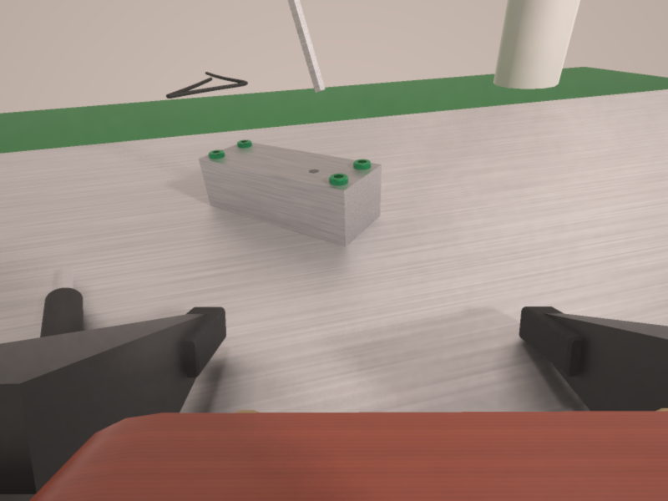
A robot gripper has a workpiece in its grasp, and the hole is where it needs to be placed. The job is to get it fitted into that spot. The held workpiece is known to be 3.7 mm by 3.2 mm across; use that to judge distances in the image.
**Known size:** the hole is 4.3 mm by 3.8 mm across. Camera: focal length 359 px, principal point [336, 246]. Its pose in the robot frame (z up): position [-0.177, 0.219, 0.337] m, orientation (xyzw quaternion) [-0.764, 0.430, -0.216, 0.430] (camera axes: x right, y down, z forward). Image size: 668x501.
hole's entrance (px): [313, 171]
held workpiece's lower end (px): [320, 91]
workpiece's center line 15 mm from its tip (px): [305, 39]
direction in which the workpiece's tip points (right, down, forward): [0.29, 0.88, 0.38]
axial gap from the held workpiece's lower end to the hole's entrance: 29 mm
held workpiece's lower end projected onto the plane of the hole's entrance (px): [325, 177]
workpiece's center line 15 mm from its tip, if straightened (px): [317, 36]

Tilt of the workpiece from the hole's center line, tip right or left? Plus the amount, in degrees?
14° right

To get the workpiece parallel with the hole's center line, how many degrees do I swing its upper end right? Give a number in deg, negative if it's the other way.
14

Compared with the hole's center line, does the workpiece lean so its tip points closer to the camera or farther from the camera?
closer

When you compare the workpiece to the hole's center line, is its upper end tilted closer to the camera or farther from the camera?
farther

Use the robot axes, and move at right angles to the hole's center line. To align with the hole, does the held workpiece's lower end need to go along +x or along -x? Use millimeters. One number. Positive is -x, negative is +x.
-3

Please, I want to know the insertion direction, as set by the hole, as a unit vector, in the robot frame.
[0.00, 0.00, -1.00]

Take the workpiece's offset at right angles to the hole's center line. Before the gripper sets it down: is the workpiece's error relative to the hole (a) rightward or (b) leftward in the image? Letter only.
a

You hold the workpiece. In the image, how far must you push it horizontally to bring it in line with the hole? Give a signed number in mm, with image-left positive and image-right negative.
+4 mm

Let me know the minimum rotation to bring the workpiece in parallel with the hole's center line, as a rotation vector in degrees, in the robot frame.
[17, 1, 0]

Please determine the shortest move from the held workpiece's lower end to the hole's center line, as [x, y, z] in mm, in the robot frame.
[2.9, 7.3, 0.0]

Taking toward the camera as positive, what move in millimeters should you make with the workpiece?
-7 mm

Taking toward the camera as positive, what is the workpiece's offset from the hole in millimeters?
7 mm

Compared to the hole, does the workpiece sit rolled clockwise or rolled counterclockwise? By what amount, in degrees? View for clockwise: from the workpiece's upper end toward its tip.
Unclear from this view: somewhere between 24° clockwise and 17° counterclockwise. A closer look or another angle would help.
